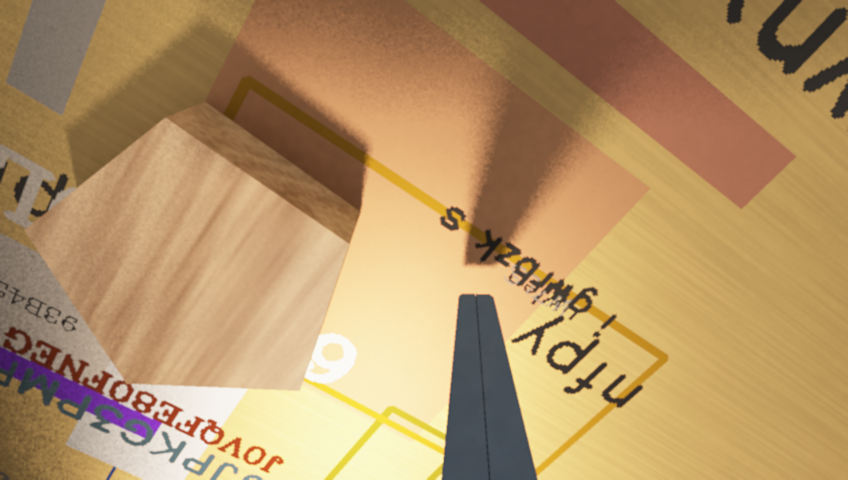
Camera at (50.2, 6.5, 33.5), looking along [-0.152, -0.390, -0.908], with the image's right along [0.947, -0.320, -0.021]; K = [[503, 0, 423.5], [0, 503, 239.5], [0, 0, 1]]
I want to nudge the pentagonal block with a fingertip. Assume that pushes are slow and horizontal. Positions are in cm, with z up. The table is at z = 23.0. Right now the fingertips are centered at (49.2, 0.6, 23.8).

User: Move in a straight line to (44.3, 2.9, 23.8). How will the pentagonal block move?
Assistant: It slides along with almost no turn.

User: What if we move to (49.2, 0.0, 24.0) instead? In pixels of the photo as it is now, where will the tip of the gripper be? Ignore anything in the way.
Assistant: (483, 326)
